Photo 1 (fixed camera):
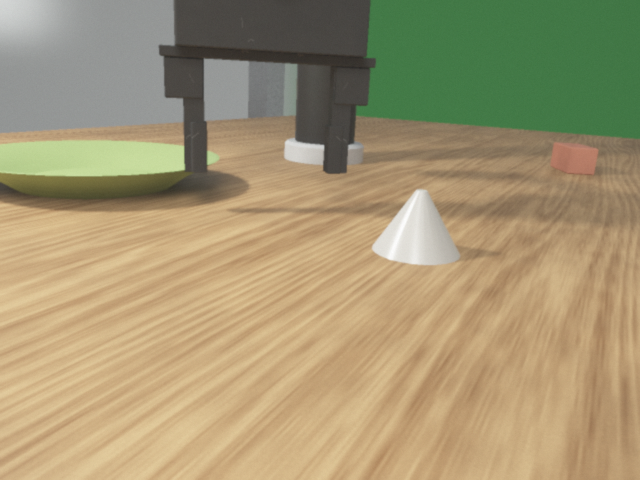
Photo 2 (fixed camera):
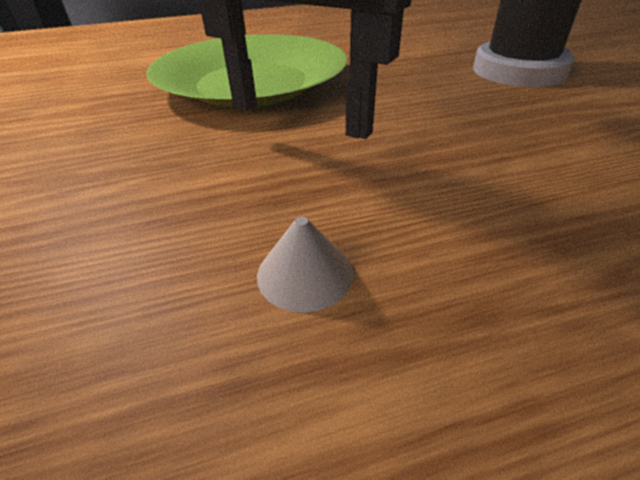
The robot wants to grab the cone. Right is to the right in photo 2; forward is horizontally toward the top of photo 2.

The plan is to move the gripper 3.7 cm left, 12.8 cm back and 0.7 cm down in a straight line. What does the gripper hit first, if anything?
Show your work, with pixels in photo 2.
Path of the gripper's tip: (298, 118) to (205, 259)
Height above the table: 2.7 cm to 1.9 cm
After 8.5 cm, a finger hits the cone at (313, 227).
Answer: The cone
